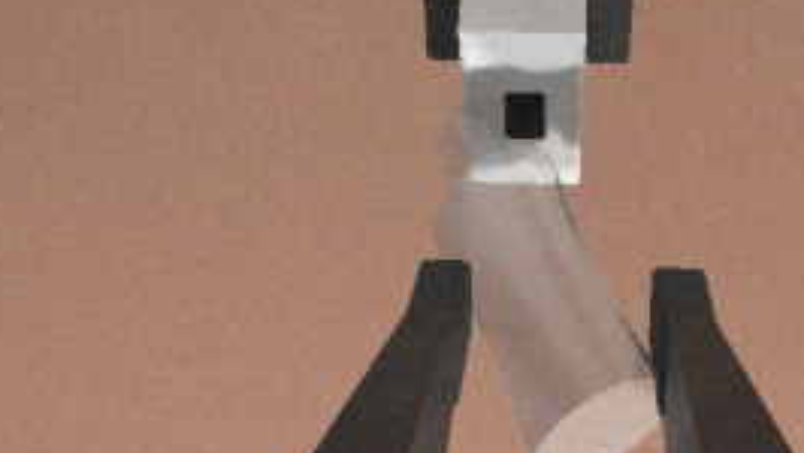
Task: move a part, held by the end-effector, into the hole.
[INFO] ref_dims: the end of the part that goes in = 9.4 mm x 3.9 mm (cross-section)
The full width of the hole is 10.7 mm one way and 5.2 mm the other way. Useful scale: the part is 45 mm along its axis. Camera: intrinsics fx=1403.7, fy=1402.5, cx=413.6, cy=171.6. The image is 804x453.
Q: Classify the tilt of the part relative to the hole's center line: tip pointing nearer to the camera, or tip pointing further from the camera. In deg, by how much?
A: further, 2°

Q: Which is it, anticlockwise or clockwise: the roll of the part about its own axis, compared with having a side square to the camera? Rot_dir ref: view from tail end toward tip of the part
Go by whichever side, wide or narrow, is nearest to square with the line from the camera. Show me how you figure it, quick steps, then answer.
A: Across its tip, its midline runs from [443, 129] to [470, 124]
Square to the camera, that would run from [444, 133] to [470, 120]
So it's rolled about 25° clockwise
Final answer: clockwise

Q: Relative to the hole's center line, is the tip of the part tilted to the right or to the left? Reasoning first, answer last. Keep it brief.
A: Tip at [457, 126]
30 mm back along its center line: [548, 321]
If it were straight, that would be at [440, 340]
The difference has a component of 106.6 px to the right
At about 8.54 px/mm, that's 106.6 / 8.54 = 12.5 mm
Its tail end leans asin(12.5 / 30) = 25° that way, so its tip points to the left
Final answer: left

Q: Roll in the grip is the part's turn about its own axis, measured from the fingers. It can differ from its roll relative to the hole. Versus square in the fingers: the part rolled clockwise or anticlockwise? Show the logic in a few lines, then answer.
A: Across its tip, its midline runs from [443, 129] to [470, 124]
Square in the fingers, that would run from [443, 131] to [470, 122]
So it's rolled about 14° clockwise
Final answer: clockwise

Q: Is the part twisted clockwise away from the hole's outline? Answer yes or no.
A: Yes

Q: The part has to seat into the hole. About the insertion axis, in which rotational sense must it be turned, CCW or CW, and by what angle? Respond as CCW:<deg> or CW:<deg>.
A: CCW:14
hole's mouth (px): [524, 116]
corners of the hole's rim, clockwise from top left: [503, 91], [545, 92], [545, 139], [505, 138]
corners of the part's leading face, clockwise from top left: [449, 107], [476, 102], [463, 145], [438, 150]
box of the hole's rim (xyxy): [503, 91, 545, 139]
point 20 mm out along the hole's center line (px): [518, 254]
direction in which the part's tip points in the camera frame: [-0.34, -0.78, 0.53]
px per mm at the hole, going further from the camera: 4.3
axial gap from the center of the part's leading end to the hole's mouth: 1.4 mm
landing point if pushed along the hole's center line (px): [457, 117]
